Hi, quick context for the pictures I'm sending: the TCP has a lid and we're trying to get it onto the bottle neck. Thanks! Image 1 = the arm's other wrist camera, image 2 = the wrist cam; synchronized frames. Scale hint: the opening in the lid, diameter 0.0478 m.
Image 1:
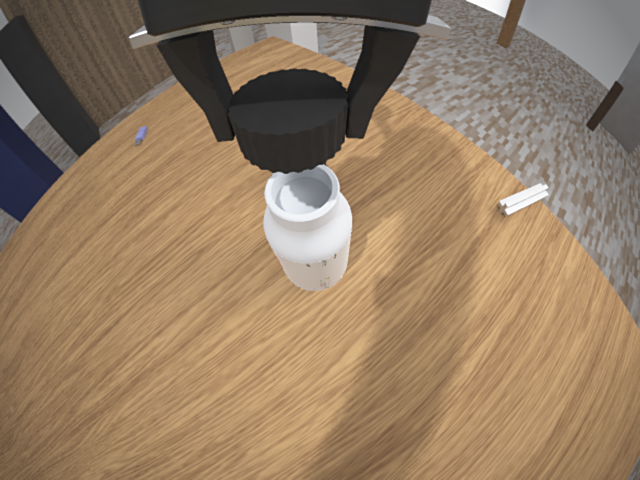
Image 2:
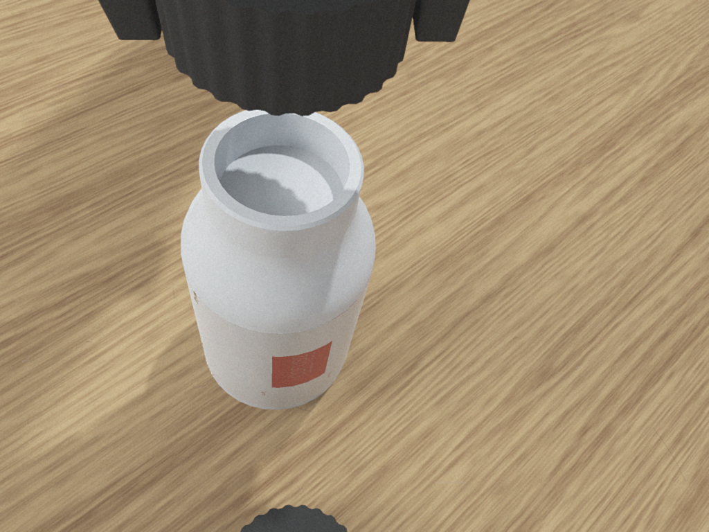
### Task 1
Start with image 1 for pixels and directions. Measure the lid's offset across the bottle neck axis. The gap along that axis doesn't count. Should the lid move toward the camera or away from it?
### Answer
toward
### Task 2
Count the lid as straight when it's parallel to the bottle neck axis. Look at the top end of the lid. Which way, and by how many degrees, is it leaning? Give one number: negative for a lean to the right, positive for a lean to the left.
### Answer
-2°
